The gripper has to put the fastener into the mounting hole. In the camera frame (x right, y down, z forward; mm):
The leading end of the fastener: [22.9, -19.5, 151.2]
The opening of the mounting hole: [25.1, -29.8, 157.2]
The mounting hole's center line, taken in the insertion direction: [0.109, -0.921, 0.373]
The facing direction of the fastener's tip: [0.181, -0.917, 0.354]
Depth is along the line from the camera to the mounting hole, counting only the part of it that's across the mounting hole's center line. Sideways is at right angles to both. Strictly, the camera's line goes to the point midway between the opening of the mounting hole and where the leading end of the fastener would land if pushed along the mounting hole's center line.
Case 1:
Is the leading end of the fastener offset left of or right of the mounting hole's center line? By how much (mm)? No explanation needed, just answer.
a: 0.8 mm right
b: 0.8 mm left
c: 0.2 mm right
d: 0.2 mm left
b

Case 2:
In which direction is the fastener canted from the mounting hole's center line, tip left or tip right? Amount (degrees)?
right, 4.3 deg

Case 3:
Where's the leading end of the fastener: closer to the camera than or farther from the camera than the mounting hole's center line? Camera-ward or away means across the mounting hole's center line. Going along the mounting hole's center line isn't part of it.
closer

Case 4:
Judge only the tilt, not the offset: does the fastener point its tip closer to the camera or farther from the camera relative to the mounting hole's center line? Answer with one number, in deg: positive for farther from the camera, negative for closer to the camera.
-0.4
